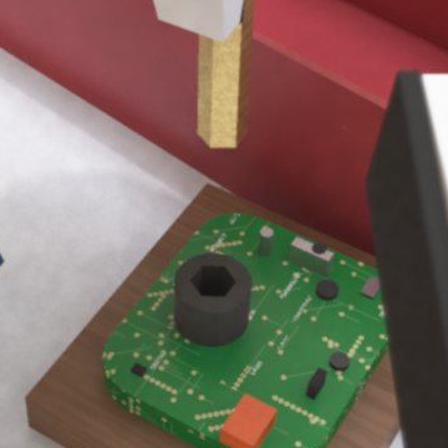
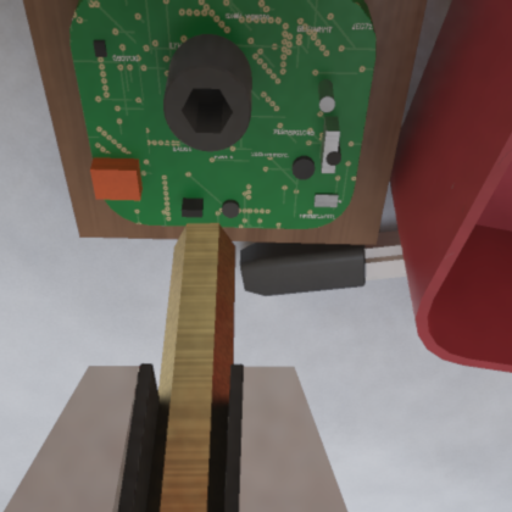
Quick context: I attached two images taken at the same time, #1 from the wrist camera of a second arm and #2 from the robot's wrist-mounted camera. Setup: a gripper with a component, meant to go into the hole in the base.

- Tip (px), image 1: [222, 135]
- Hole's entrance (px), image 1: [213, 281]
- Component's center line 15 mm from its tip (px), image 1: [224, 76]
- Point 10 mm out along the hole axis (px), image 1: [215, 251]
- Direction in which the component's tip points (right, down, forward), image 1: [0.04, 0.72, 0.70]
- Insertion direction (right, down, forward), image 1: [0.02, 0.69, 0.72]
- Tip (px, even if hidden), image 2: [205, 244]
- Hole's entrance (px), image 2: [207, 111]
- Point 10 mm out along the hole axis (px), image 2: [204, 139]
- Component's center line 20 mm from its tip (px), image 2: [199, 331]
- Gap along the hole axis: 4.25 cm
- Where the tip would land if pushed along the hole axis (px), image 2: [217, 106]
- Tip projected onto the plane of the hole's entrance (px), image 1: [213, 273]

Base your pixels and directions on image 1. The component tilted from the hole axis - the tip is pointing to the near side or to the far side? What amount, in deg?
1.7 deg to the near side

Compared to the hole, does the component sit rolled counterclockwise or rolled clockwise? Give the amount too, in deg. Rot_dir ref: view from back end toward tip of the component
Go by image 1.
1.5 deg counterclockwise

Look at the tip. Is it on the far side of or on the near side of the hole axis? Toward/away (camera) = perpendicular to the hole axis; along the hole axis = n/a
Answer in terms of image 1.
Far side

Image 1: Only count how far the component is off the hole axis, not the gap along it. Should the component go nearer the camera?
Yes

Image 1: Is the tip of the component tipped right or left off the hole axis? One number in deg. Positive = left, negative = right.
-1.2
